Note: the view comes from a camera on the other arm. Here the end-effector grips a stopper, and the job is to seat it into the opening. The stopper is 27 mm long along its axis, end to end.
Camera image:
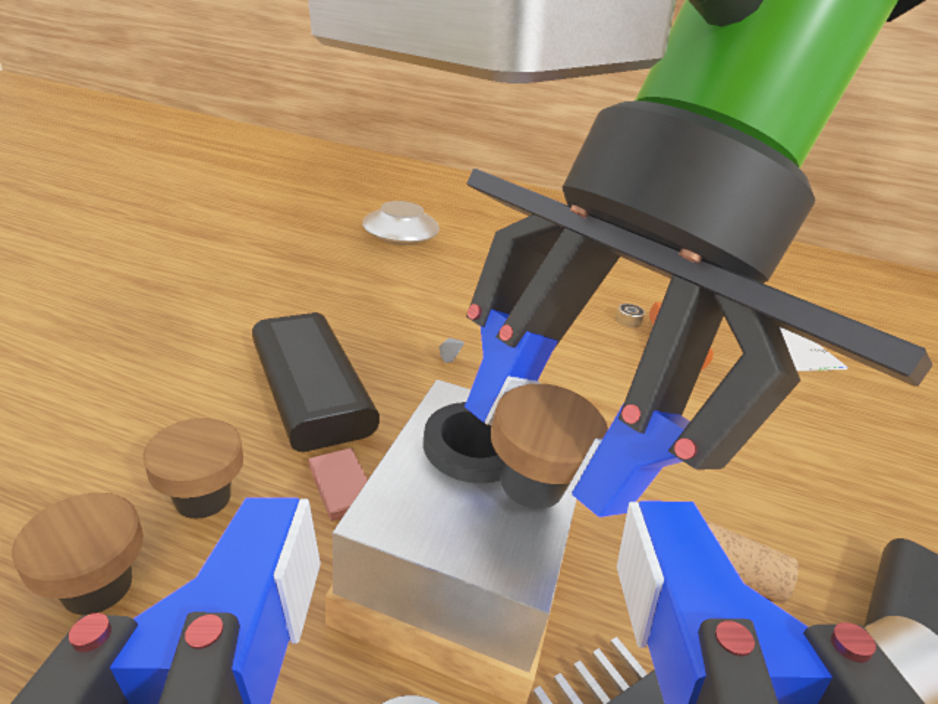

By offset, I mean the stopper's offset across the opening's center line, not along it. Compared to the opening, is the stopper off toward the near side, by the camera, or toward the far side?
Toward the near side, 17.5 mm.

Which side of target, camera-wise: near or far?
Near.

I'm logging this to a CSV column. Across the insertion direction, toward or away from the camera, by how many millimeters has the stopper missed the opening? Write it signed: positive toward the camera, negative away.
17.5

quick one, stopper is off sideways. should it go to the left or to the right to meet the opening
to the left

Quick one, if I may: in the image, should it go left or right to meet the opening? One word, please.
left

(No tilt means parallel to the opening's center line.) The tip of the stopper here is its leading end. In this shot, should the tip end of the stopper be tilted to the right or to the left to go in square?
It should be tilted to the right.

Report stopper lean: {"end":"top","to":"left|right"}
{"end":"top","to":"right"}

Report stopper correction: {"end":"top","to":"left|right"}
{"end":"top","to":"left"}
